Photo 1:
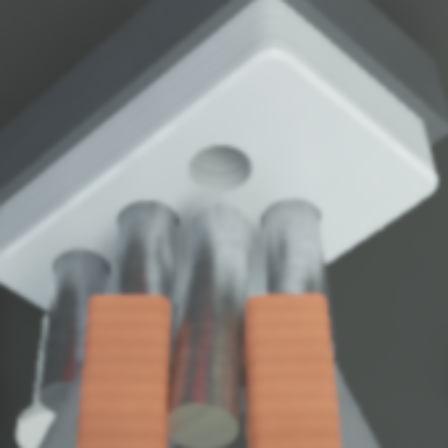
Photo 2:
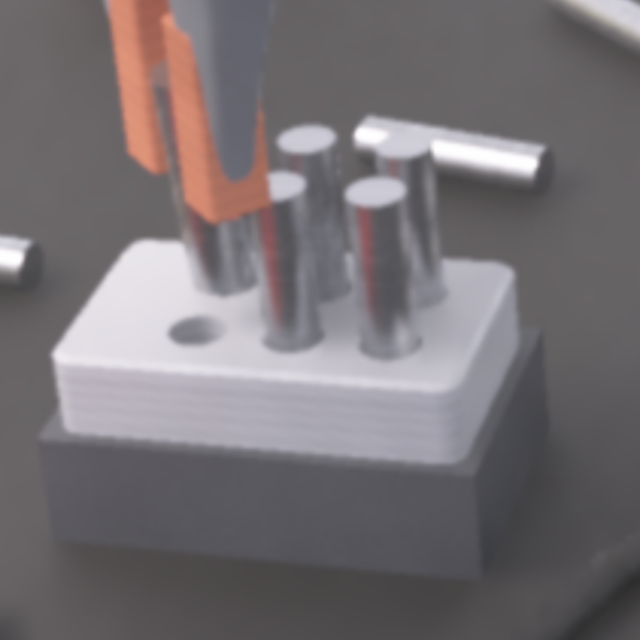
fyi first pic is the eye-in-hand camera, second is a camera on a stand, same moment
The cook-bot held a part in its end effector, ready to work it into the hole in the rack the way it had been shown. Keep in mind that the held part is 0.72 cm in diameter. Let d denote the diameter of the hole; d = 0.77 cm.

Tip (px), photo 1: (221, 228)
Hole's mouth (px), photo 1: (220, 168)
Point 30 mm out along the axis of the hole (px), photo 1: (225, 370)
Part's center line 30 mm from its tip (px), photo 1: (201, 423)
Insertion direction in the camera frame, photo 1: [0.02, -0.54, 0.84]
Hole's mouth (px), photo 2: (197, 330)
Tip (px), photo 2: (219, 278)
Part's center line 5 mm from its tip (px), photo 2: (213, 245)
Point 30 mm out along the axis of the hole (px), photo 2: (170, 114)
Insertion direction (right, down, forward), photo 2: [0.11, 0.88, 0.45]
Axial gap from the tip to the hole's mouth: 6.2 mm
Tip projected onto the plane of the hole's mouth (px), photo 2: (224, 321)
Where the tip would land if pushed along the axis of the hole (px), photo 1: (220, 192)
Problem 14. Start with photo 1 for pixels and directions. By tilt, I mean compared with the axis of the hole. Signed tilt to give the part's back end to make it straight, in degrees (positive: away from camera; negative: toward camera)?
+6°
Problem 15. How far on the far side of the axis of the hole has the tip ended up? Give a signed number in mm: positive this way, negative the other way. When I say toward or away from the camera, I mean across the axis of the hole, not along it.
3.9
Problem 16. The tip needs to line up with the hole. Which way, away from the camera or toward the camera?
Toward
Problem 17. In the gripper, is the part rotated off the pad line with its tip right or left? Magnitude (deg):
Right, 5°
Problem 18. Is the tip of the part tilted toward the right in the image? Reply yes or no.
yes
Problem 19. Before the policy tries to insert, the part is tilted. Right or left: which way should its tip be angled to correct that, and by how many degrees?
Left, 5 degrees
